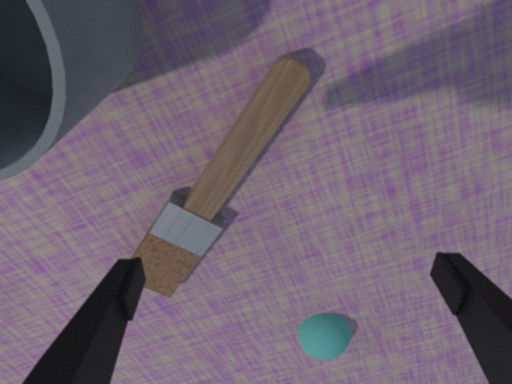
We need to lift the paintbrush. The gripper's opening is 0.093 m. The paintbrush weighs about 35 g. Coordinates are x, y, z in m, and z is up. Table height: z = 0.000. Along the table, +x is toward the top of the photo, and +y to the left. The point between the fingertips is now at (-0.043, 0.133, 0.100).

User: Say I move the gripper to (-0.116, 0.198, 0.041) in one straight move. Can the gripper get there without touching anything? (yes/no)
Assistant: yes
